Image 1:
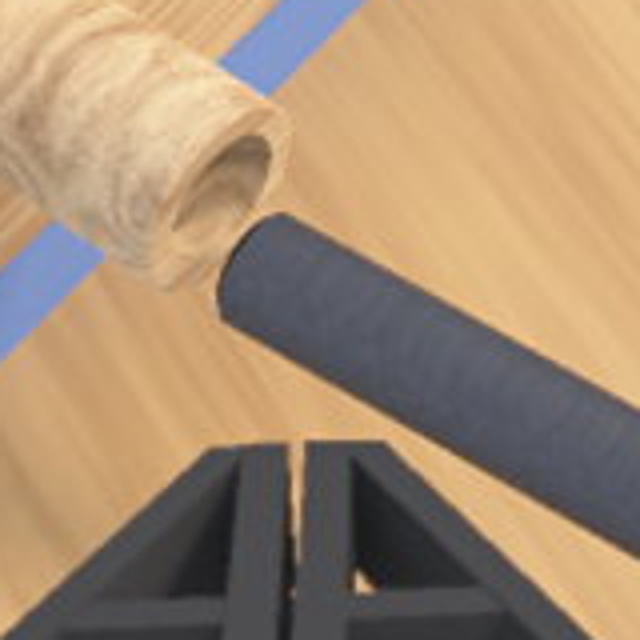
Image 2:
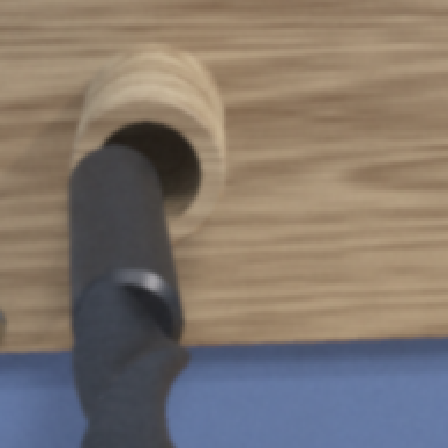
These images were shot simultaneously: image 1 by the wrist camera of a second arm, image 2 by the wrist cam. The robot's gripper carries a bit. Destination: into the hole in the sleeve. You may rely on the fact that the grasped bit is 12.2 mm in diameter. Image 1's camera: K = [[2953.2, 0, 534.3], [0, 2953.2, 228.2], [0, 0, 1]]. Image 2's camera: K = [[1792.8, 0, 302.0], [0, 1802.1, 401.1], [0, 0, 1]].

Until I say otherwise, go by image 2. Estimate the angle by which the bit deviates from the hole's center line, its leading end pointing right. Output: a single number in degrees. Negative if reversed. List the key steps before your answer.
Leading end at [114, 187]
50 mm back along its center line: [127, 323]
If it were straight, that would be at [90, 323]
The difference has a component of 36.8 px right
At about 9.38 px/mm, that's 36.8 / 9.38 = 3.9 mm
Its rear end leans asin(3.9 / 50) = 4° that way, so its leading end points left
Answer: -4
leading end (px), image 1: [246, 262]
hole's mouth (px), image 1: [221, 199]
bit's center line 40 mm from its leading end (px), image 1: [602, 463]
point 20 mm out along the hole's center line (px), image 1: [382, 306]
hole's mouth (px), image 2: [147, 174]
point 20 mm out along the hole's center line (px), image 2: [142, 219]
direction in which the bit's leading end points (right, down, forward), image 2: [-0.13, -0.40, 0.91]
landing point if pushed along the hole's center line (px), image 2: [116, 173]
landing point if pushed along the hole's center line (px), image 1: [192, 227]
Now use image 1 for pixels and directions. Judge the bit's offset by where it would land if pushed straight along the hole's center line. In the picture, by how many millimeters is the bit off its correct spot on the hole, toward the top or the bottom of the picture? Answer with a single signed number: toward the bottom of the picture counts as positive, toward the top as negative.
+3.7 mm
